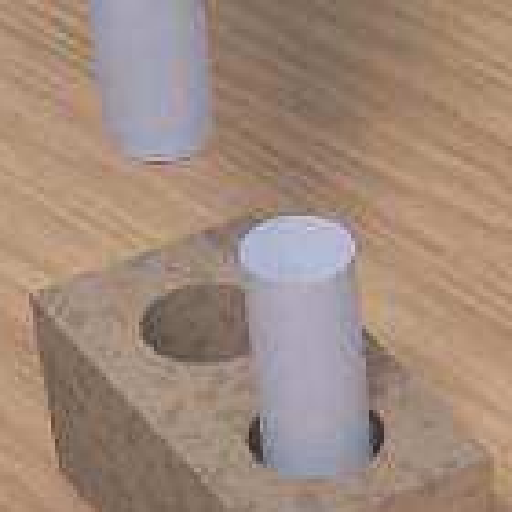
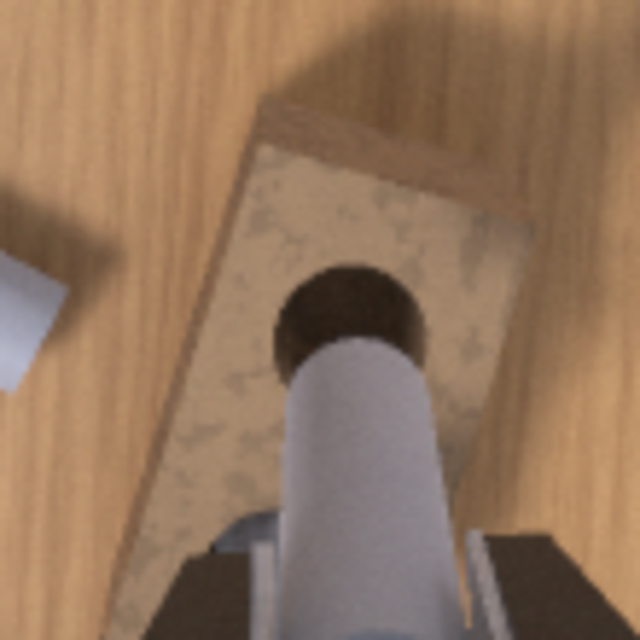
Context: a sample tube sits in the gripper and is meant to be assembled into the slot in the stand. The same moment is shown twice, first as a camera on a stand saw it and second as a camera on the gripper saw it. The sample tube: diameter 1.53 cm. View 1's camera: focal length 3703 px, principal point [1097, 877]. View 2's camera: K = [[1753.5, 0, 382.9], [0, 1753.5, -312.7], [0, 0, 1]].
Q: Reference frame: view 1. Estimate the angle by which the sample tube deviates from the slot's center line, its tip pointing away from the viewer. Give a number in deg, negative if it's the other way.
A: 2.8
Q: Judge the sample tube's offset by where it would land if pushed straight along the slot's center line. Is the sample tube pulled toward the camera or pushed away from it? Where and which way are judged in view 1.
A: pushed
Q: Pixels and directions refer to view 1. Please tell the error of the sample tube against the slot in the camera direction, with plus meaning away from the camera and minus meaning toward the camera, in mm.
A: +2.1 mm
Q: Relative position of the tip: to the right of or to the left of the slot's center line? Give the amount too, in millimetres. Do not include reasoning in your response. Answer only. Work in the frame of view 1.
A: 3.0 mm left
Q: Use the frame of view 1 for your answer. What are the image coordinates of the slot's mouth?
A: [207, 323]
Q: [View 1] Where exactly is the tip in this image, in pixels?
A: [161, 133]
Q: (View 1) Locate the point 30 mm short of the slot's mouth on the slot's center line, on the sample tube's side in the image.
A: [185, 151]
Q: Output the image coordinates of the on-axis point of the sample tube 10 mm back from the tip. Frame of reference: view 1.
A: [154, 74]
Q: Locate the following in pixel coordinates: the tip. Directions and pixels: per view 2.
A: [357, 407]
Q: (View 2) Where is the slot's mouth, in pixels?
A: [350, 342]
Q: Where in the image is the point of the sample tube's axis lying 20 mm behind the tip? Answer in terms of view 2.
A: [362, 493]
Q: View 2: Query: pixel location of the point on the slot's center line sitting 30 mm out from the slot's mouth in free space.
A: [364, 434]
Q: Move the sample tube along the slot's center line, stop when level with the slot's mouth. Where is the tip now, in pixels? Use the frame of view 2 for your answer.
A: [343, 314]
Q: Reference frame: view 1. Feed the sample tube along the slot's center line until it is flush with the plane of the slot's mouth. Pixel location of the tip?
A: [185, 316]
